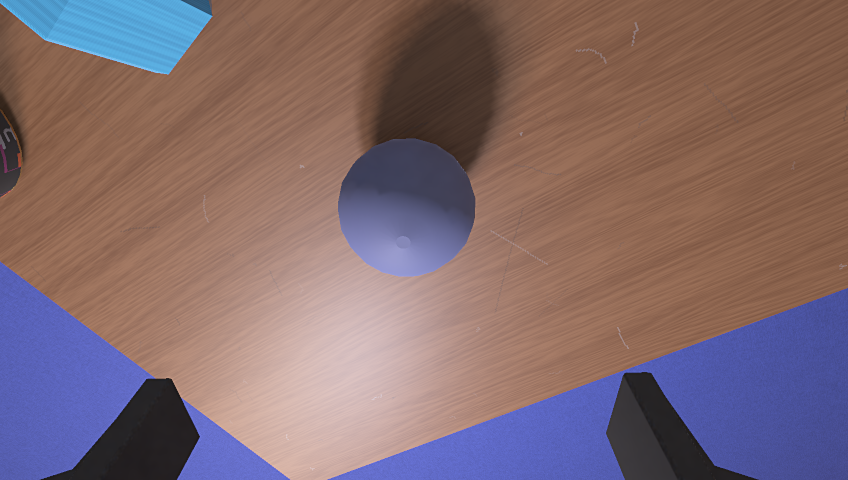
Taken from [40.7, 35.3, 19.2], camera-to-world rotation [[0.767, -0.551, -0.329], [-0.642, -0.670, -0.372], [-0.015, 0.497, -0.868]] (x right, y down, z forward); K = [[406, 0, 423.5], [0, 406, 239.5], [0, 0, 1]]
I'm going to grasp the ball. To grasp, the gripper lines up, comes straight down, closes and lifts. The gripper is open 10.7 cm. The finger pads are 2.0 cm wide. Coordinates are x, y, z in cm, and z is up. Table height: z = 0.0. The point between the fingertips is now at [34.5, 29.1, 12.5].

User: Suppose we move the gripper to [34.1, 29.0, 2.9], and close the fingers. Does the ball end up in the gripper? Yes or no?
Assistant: Yes

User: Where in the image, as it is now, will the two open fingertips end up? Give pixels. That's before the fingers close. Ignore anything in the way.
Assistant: [291, 236] and [524, 230]

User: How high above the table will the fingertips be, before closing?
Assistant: 2.9 cm
